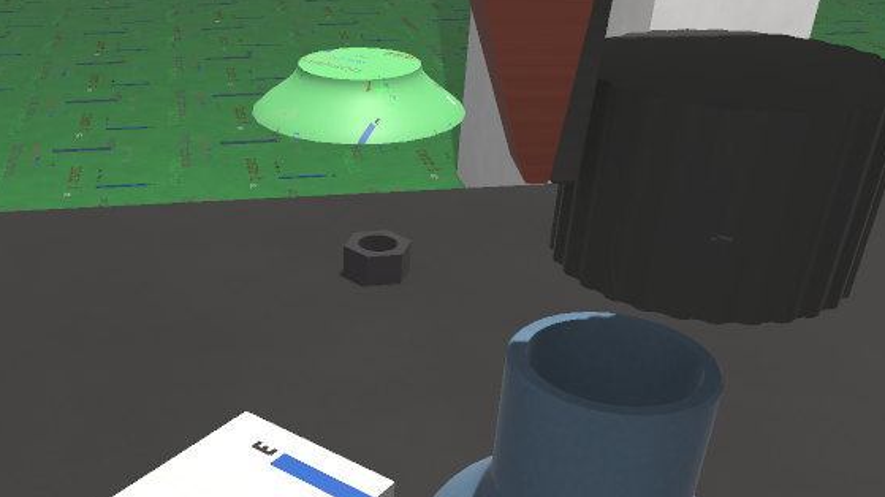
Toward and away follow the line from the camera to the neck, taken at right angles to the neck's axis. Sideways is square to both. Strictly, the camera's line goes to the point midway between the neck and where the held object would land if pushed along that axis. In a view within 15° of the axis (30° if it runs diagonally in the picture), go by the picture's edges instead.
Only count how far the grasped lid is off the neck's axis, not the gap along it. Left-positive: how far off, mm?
-5.2 mm
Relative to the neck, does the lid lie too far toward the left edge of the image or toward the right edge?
It lies too far toward the right edge.
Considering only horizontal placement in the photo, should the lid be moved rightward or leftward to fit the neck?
It should be moved leftward.
